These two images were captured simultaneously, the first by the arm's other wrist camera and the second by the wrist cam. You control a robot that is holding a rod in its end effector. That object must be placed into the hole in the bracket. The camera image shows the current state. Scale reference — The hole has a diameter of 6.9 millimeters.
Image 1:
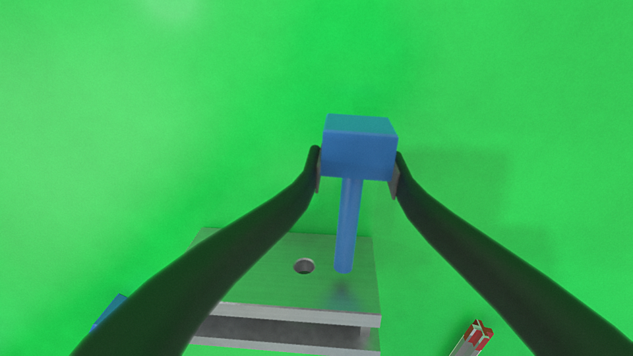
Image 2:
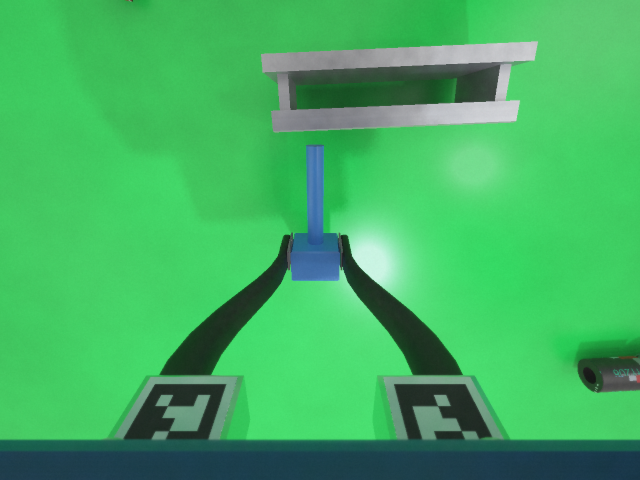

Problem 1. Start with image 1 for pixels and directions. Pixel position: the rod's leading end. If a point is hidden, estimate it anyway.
(342, 267)
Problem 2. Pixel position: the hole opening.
(304, 265)
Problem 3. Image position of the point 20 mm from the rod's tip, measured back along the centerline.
(348, 212)
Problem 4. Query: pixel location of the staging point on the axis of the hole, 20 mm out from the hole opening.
(303, 217)
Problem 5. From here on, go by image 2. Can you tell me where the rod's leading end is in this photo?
(314, 145)
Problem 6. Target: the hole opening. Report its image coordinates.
(353, 127)
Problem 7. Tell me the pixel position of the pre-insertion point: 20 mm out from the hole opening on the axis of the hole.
(352, 186)
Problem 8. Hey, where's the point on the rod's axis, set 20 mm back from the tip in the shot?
(315, 204)
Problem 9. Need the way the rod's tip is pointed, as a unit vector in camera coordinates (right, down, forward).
[0.00, -0.91, -0.42]
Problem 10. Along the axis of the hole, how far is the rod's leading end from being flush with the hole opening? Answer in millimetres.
5 mm
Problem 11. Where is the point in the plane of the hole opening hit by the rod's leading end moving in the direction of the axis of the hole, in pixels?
(314, 129)
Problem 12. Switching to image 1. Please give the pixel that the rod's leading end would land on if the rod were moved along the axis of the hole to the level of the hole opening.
(342, 278)
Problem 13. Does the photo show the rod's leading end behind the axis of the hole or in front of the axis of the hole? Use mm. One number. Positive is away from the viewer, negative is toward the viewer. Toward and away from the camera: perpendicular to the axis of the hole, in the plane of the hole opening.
-5
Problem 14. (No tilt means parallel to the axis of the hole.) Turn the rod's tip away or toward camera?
away
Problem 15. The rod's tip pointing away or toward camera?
toward
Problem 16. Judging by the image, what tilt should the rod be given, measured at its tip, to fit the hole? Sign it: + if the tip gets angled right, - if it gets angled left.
2.3°
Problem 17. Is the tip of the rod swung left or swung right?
It's swung left.
